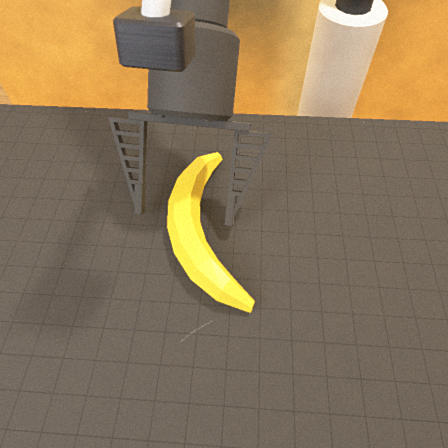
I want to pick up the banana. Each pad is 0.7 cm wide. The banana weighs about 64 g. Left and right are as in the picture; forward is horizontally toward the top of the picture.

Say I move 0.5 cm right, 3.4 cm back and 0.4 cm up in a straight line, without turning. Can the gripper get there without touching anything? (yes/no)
yes
